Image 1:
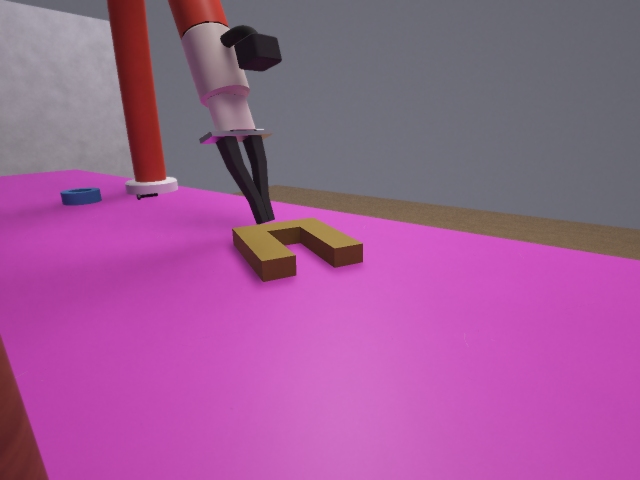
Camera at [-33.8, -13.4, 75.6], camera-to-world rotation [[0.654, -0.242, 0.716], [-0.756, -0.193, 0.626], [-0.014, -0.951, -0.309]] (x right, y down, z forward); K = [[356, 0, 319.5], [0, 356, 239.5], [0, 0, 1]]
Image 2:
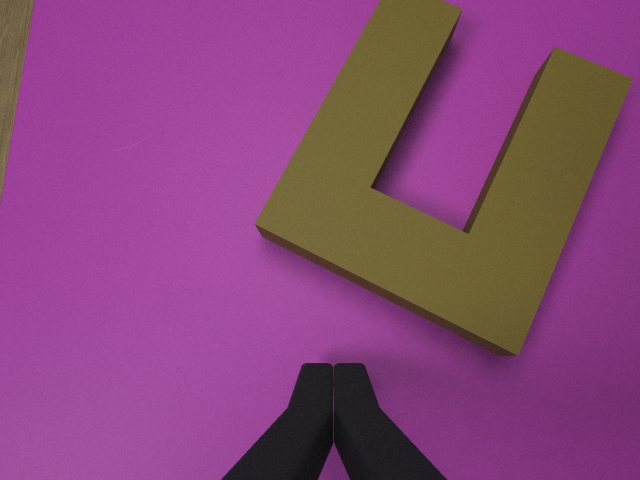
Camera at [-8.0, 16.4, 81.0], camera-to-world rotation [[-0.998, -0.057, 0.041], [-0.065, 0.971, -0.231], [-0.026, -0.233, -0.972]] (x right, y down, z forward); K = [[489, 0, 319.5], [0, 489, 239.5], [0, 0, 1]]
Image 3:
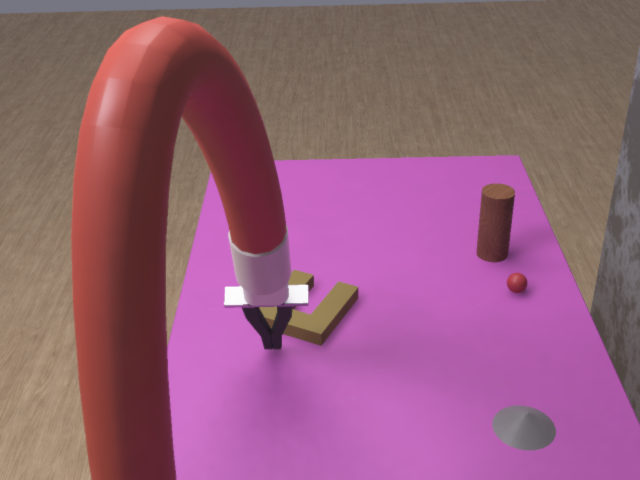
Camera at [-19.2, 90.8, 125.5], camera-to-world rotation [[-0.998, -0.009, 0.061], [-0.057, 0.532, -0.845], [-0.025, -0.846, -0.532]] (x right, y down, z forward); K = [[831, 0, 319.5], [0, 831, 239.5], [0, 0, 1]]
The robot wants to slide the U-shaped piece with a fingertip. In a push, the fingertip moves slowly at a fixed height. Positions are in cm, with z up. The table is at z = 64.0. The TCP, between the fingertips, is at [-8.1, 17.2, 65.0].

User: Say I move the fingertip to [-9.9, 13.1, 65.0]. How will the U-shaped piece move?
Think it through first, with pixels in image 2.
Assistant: The push goes from [333, 381] to [395, 258].
In image 2, it goes mostly up.
The center of mass is at [436, 172].
The push's line passes through the center of mass.
Pushing up, through the center of mass, slides it with almost no turn.
Answer: It slides along with almost no turn.

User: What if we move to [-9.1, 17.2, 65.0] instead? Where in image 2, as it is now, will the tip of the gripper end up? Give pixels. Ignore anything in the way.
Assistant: [365, 383]
